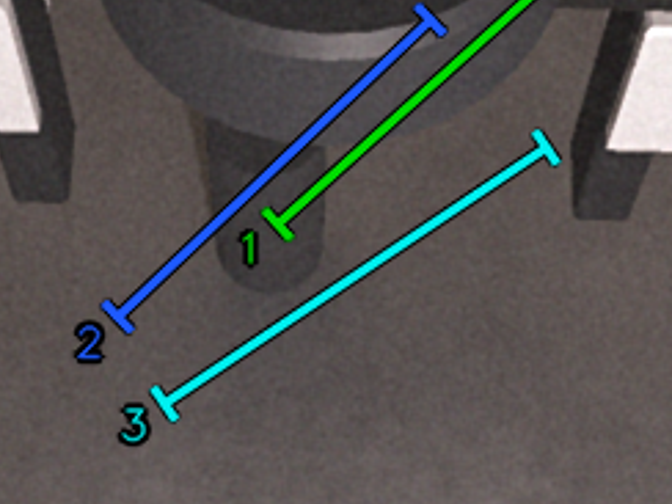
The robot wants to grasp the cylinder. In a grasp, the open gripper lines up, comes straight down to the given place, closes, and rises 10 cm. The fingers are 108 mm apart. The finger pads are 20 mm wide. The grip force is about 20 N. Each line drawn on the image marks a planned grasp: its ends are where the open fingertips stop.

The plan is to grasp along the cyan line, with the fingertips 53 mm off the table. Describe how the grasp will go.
The fingers miss it, and close on air.
